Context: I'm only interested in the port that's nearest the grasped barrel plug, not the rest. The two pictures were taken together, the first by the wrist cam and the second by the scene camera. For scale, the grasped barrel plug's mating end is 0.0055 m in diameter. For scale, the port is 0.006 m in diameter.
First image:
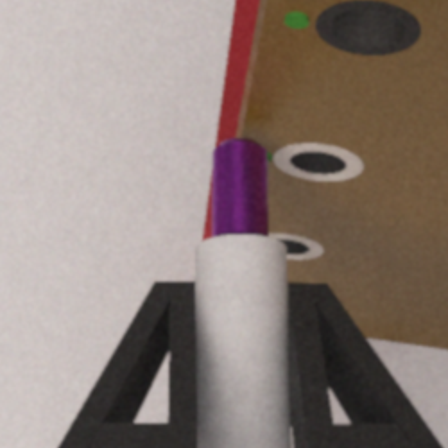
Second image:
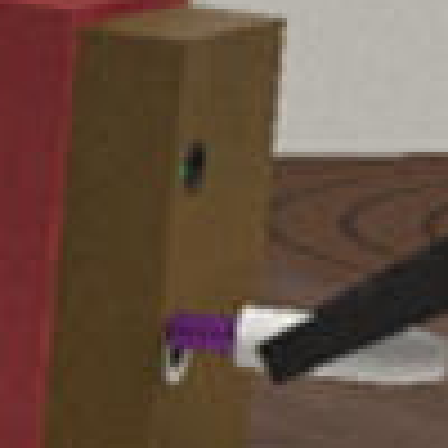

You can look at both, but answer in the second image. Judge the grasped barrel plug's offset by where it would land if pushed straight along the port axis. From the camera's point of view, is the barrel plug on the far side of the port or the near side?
The near side
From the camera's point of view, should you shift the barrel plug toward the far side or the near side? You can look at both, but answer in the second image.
The far side
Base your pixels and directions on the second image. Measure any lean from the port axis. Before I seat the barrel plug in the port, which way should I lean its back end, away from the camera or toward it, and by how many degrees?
Toward the camera, by 7 degrees.
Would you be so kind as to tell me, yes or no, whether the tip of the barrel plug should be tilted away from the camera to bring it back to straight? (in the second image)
Yes
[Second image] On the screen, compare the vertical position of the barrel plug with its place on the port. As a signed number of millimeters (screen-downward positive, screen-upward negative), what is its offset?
-3.1 mm
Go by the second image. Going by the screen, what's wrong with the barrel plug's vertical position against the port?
It's high
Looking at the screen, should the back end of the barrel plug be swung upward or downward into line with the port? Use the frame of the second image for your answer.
downward
